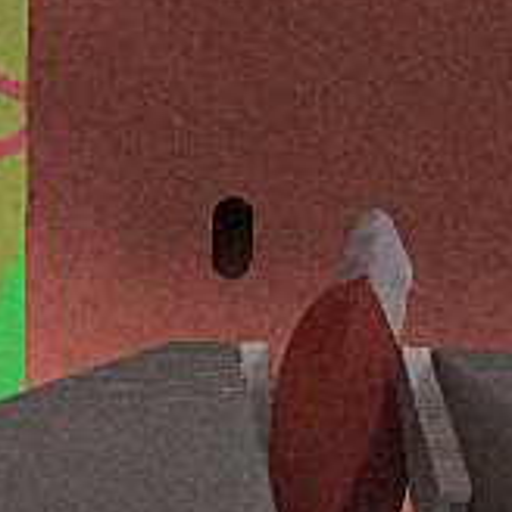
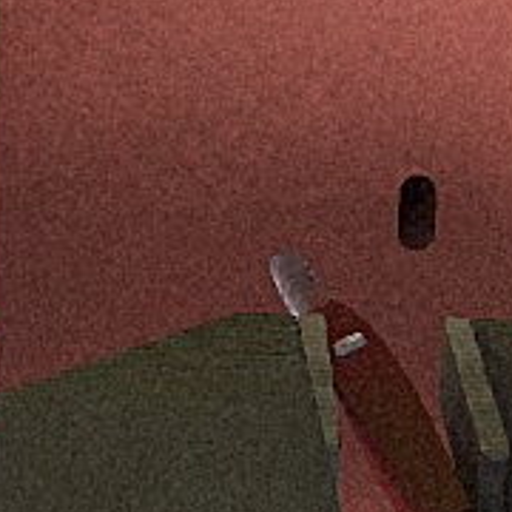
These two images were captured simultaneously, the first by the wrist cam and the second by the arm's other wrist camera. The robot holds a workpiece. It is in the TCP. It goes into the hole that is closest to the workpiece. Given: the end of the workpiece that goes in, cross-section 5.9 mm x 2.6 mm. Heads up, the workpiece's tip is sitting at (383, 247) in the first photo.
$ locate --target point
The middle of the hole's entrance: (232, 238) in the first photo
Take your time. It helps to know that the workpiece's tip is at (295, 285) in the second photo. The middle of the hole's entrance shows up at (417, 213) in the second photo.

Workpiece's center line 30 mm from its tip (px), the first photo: (338, 449)
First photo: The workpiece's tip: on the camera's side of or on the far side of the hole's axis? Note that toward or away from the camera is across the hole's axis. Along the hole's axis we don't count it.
Camera's side
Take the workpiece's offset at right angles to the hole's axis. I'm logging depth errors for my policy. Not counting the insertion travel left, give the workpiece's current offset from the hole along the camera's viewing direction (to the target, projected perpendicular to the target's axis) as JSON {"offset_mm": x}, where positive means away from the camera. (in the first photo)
{"offset_mm": -1}
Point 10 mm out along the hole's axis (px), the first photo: (236, 290)
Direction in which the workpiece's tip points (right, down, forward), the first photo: [0.18, -0.26, 0.95]
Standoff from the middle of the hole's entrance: 9 mm
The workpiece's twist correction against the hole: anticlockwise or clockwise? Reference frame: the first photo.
The twist correction is clockwise.
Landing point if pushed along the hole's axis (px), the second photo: (292, 246)
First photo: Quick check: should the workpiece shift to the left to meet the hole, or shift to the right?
It should shift to the left.
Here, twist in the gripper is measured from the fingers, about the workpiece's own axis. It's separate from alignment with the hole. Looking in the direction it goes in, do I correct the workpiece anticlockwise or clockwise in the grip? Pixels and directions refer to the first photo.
clockwise
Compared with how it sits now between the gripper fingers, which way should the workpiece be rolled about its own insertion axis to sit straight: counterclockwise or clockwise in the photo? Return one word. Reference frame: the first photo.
clockwise
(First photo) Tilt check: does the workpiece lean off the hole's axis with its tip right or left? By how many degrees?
Right, 10°
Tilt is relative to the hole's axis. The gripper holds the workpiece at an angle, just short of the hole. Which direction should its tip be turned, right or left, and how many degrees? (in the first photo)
Left, 10 degrees
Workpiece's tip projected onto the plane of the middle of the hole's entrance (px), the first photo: (370, 202)
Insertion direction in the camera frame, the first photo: [0.01, -0.25, 0.97]
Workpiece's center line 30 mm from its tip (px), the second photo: (402, 445)
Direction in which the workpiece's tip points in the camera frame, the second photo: [-0.16, -0.18, 0.97]
